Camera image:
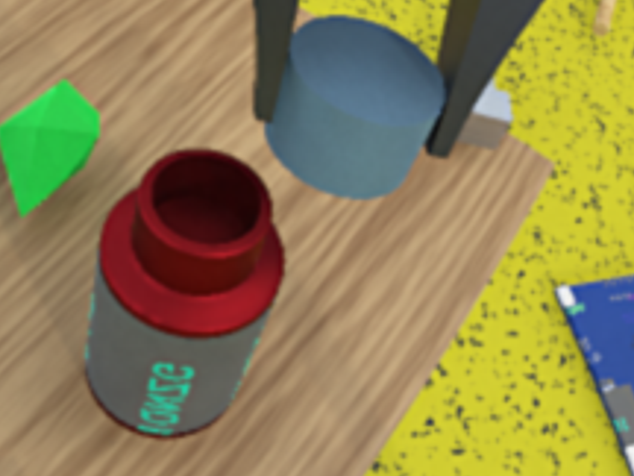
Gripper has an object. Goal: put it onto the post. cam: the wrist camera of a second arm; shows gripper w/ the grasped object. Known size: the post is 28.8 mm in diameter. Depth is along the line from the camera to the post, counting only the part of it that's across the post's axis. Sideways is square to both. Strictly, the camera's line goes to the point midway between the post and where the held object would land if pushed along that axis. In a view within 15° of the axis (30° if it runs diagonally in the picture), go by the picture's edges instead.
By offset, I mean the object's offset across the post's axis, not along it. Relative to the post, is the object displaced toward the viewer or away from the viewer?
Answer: Away from the viewer

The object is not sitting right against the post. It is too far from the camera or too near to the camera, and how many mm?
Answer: Too far from the camera, by 24.7 mm.

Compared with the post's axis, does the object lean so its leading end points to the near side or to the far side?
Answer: Near side

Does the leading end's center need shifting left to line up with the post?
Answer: Yes

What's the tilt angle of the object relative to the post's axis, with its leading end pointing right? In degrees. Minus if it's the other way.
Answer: -2.2
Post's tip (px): (206, 198)
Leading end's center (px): (337, 141)
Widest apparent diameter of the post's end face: 131 px
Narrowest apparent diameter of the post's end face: 102 px
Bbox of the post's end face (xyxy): [141, 148, 271, 253]
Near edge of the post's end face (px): (187, 248)
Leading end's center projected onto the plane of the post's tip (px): (333, 150)
